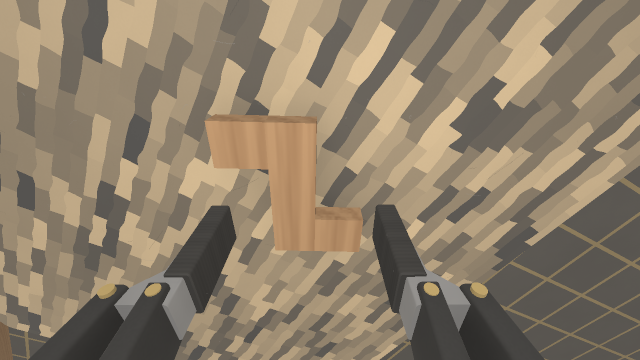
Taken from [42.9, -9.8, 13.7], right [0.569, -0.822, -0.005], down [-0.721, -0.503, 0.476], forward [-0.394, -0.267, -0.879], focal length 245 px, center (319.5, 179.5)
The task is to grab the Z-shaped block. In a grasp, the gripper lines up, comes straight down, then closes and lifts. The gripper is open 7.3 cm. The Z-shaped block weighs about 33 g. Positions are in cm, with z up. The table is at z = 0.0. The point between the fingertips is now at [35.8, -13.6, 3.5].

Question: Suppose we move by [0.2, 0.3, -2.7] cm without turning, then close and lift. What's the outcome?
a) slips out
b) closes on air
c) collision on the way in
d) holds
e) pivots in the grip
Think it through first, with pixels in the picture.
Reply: Open fingertips: [244, 190] and [363, 189]
Their height above the table: 0.8 cm
Way in: clear.
The fingers overlap it by 0.6 cm from their tips.
Width at the pads: 2.6 cm
Once gripped, the pads press on it head-on.
Weight: about 33 g
Center of mass: [294, 189], 0.1 cm horizontally from the middle of where it's gripped
The pads can hold that.
Answer: d
